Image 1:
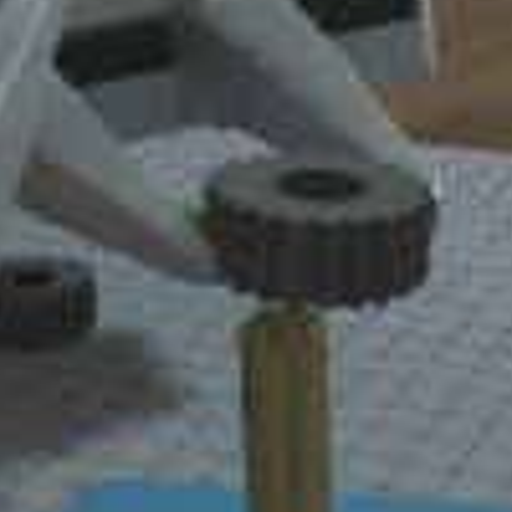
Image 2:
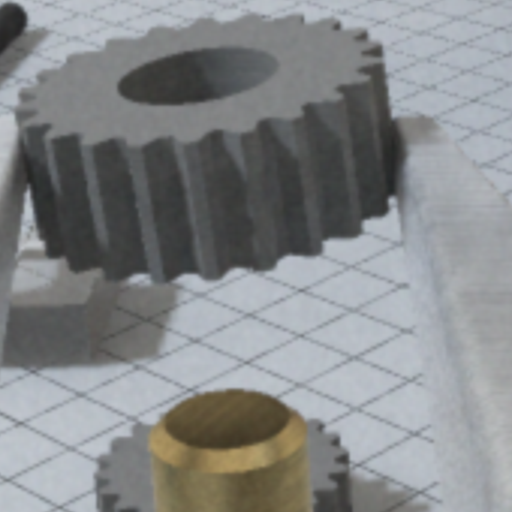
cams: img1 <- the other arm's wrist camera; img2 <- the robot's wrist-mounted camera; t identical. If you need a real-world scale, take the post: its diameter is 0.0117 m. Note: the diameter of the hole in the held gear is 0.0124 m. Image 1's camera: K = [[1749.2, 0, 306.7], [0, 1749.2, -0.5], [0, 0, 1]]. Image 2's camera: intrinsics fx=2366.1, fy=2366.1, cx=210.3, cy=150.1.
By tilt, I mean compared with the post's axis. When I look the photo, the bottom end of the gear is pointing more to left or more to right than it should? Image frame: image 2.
right
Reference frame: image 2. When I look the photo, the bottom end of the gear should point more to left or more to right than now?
left
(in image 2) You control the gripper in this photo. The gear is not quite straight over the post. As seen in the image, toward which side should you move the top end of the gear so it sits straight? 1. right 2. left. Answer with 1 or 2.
1
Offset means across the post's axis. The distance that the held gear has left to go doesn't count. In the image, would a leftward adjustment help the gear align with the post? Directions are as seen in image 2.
Yes
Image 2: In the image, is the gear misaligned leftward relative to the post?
No
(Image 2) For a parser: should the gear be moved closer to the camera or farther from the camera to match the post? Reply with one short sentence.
It should be moved closer to the camera.
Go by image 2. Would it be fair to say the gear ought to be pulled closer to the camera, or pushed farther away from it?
pulled
